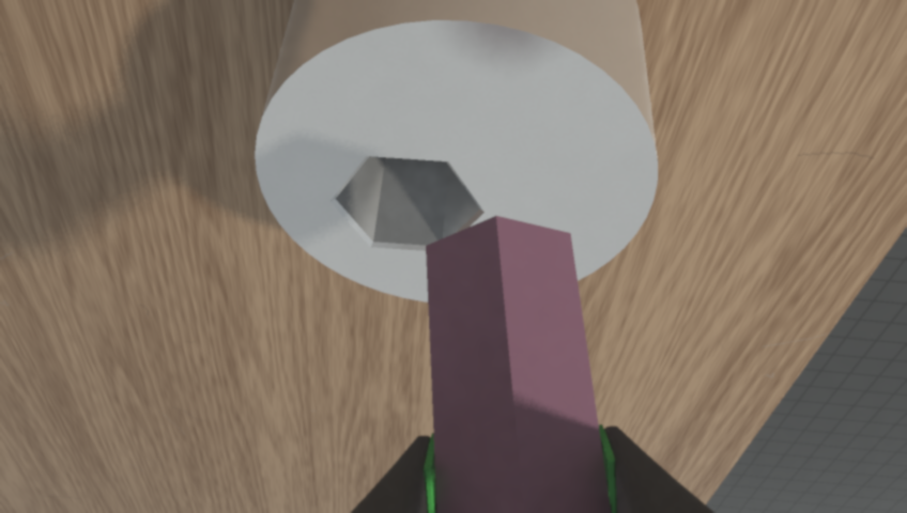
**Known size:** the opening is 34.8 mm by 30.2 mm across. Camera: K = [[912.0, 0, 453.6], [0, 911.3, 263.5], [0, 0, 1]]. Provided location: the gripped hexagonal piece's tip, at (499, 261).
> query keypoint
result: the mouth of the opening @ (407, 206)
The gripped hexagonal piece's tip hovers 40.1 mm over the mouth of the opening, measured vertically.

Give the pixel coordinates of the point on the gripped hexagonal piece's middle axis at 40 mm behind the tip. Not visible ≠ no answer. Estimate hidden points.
(518, 469)
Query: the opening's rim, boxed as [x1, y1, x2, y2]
[338, 159, 475, 248]
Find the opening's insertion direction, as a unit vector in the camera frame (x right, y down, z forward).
[0.05, -0.78, 0.63]
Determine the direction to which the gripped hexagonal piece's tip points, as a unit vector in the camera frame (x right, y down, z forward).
[-0.05, -0.85, 0.53]
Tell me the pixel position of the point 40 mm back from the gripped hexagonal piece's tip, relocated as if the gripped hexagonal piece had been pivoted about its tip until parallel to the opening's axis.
(493, 457)
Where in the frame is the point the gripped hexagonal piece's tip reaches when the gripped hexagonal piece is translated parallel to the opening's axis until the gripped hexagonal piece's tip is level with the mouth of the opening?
(503, 115)
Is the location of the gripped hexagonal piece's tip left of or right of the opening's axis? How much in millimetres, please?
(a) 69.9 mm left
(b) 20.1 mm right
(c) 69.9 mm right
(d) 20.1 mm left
b
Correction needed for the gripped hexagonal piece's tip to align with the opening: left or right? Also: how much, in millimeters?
left, 20.1 mm
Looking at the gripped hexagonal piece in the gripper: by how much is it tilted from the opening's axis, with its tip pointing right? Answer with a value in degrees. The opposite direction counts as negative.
-6
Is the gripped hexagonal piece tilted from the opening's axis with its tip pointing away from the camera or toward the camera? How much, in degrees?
toward, 7°
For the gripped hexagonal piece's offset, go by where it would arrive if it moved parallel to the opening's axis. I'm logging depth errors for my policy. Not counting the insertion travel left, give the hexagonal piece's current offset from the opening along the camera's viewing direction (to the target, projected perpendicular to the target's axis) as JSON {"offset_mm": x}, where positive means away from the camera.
{"offset_mm": -31.1}
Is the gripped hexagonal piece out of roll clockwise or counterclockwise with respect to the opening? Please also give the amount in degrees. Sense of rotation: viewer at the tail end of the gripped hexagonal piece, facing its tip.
clockwise, 23°
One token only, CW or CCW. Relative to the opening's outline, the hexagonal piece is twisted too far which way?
CW
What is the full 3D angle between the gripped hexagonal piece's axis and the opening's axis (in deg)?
9°
